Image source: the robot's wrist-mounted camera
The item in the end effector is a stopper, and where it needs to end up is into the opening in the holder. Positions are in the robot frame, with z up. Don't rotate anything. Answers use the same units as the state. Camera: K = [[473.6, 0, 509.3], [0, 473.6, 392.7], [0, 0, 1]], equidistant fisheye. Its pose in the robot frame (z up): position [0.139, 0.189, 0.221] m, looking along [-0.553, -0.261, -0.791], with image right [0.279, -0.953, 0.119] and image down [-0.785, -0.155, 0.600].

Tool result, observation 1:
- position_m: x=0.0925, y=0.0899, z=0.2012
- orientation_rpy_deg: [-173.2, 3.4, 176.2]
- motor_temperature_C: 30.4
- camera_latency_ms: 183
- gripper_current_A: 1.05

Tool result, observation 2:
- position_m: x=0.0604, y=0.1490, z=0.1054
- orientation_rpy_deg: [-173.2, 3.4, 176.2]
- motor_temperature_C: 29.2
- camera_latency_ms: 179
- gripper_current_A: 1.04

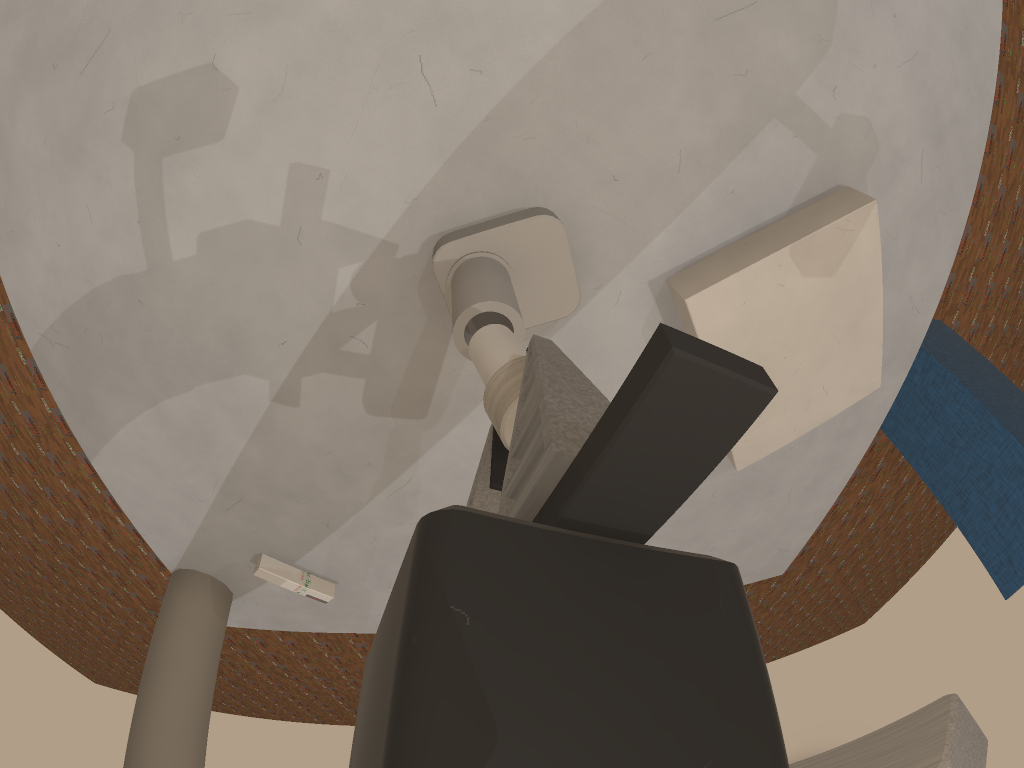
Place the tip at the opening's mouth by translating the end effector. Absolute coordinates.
x=0.0589, y=0.1486, z=0.0939

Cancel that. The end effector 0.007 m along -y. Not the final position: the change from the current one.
x=0.0000, y=-0.0070, z=0.0000

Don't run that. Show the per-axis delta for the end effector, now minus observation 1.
x=-0.0321, y=0.0591, z=-0.0958
